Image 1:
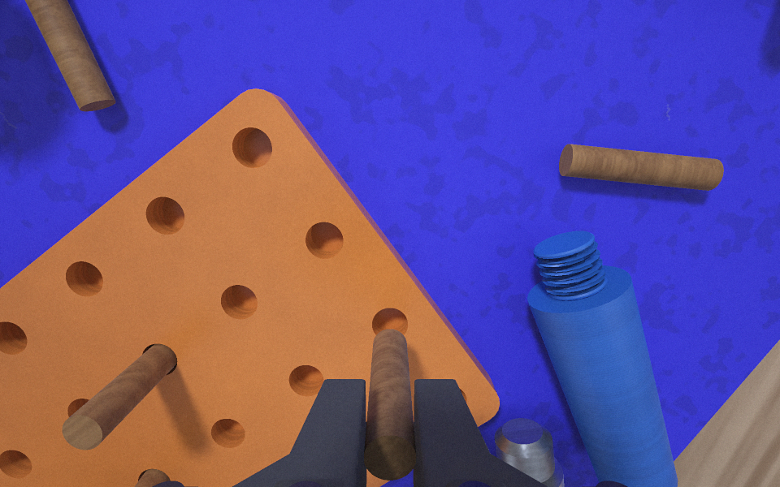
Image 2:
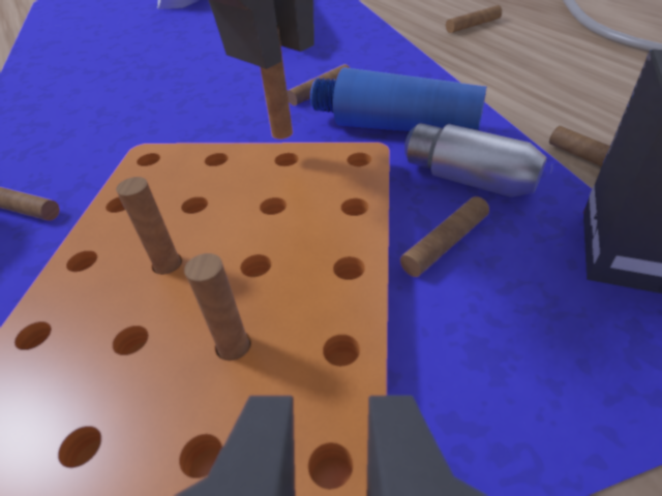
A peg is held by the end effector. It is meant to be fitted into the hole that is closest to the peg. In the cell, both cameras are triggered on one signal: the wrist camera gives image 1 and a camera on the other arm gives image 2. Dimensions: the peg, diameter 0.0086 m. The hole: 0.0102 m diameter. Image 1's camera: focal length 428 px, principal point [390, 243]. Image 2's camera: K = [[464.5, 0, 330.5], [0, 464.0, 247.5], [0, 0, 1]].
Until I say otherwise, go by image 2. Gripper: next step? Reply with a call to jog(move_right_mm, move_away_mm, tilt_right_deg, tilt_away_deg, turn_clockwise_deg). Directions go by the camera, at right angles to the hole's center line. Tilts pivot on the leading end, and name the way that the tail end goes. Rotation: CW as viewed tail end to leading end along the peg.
jog(0.0, 0.0, 0, 0, 0)
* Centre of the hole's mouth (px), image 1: [390, 324]
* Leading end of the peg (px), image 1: [390, 344]
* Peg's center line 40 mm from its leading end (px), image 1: [390, 457]
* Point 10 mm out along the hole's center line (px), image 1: [390, 340]
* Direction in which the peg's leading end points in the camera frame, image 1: [0.00, -0.23, 0.97]
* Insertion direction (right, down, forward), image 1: [0.00, -0.23, 0.97]
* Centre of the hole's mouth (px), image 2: [286, 159]
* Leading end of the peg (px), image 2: [282, 133]
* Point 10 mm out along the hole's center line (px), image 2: [283, 138]
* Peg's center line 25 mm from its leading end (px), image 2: [272, 71]
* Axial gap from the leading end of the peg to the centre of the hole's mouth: 1.21 cm
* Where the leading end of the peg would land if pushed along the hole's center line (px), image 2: [286, 159]
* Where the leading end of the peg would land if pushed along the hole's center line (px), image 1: [390, 324]

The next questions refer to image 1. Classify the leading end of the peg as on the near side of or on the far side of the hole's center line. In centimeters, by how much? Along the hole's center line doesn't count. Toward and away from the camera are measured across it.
0.00 cm
